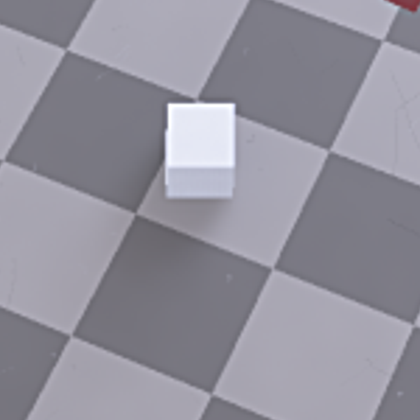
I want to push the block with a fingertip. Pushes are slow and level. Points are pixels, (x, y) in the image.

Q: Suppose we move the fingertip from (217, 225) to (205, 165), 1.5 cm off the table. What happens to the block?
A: It slides along with almost no turn.
